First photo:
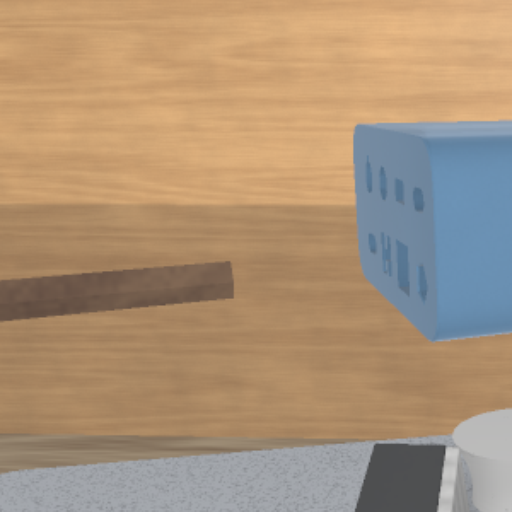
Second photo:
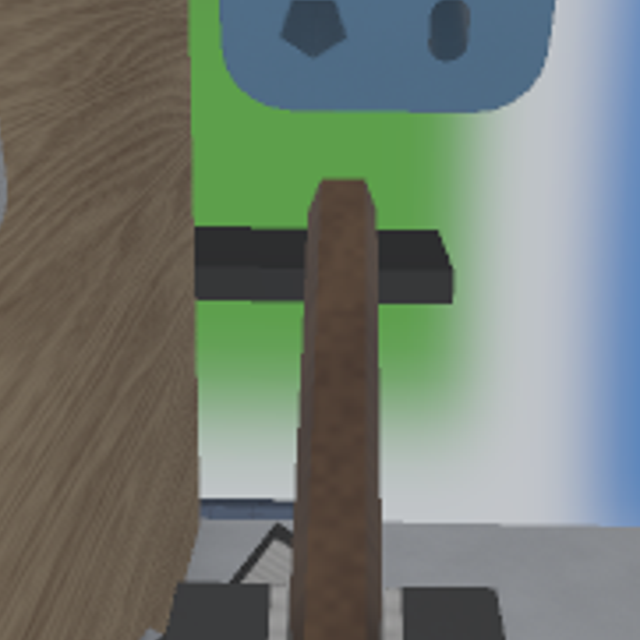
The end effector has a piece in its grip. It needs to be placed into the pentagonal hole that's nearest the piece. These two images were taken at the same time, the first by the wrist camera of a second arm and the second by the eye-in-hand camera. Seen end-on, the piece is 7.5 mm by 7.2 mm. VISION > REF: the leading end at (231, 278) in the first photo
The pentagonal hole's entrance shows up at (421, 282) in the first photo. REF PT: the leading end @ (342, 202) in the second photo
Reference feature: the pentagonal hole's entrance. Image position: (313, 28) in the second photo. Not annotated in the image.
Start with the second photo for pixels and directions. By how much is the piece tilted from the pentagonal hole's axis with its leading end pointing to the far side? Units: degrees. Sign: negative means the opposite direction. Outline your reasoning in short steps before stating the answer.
If it were straight, the piece would be seen about 36° from end-on
It's seen about 39° from end-on
Its back end leans 39 - 36 = 3° to the far side, so its leading end points to the near side
Answer: -3
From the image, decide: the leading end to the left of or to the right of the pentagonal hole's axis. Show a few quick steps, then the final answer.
Leading end at (342, 202), pentagonal hole at (313, 28)
Gap along the axis ≈ 38.5 mm
Pushed straight in, it lands at (345, 29)
Its miss has a component of 32.2 px right
Scale that way ≈ 7.58 px/mm
Offset = 32.2 / 7.58 = 4.2 mm
Answer: Right
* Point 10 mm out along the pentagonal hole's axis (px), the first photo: (375, 286)
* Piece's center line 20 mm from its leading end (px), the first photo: (120, 288)
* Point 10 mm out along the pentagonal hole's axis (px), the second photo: (311, 67)
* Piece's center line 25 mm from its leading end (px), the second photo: (339, 369)
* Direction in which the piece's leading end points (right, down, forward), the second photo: [0.02, -0.73, 0.68]
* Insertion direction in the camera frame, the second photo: [0.02, -0.70, 0.72]
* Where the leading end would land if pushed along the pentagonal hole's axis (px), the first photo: (421, 263)
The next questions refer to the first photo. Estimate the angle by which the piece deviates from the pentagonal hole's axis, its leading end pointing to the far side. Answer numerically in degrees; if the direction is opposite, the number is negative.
+3
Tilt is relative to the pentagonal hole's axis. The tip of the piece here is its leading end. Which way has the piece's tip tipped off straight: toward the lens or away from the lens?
Away from the lens, by 3°.
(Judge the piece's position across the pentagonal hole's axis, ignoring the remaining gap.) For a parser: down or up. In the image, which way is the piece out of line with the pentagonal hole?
up
